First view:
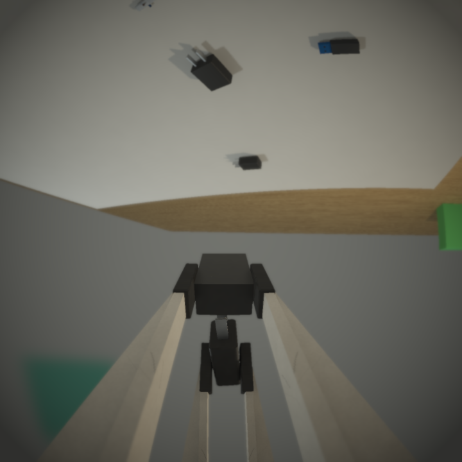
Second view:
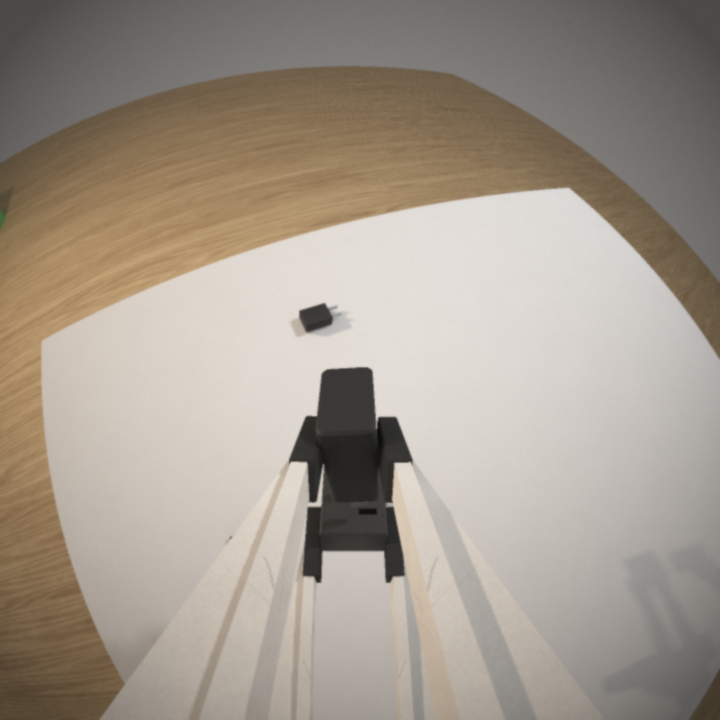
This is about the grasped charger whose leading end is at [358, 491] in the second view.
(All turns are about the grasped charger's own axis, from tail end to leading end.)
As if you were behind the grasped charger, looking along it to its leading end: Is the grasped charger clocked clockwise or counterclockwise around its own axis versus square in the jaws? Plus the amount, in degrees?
0°
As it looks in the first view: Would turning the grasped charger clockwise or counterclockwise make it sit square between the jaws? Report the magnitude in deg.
0°
